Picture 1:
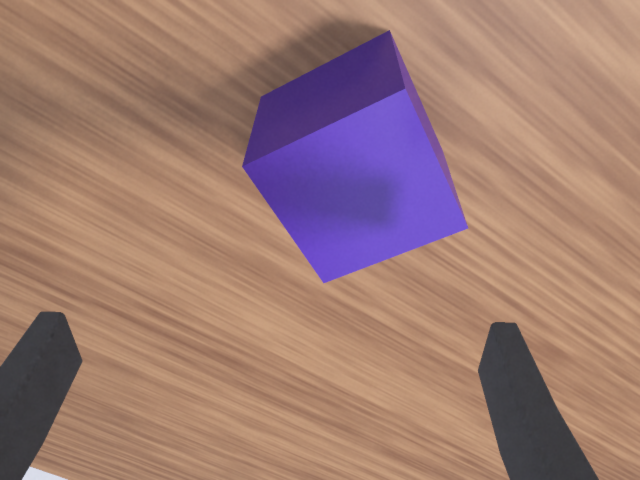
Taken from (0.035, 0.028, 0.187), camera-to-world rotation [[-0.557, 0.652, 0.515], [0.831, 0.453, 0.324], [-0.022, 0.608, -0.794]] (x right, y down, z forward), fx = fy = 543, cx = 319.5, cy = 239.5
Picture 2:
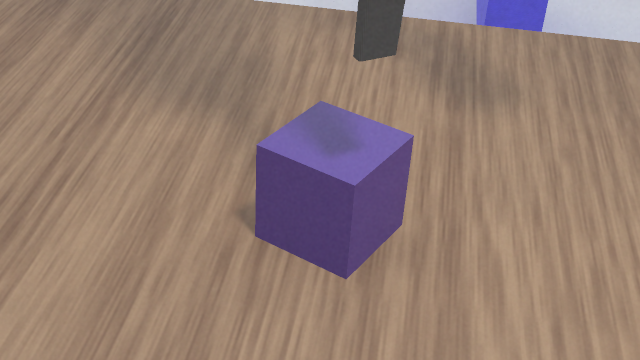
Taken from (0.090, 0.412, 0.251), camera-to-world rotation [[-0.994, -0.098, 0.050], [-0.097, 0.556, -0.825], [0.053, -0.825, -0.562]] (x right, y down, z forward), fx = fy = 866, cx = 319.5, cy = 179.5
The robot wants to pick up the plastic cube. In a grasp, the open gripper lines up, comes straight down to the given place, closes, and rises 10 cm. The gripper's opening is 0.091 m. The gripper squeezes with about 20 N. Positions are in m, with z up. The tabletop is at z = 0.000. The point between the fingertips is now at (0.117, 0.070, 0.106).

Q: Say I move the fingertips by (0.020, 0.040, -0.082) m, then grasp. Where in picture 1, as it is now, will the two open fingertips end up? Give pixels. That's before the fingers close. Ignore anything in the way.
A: (240, 249) and (477, 254)

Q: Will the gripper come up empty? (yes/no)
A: yes

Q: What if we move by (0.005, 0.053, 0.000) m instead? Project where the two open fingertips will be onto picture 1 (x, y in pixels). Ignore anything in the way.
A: (268, 430) and (621, 439)

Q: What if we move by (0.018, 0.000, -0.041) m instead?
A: (107, 268) and (410, 275)

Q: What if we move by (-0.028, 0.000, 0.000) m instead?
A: (121, 257) and (588, 268)

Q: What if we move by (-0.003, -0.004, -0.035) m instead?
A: (112, 229) and (453, 236)

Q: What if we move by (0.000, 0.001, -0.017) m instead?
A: (105, 288) and (472, 297)
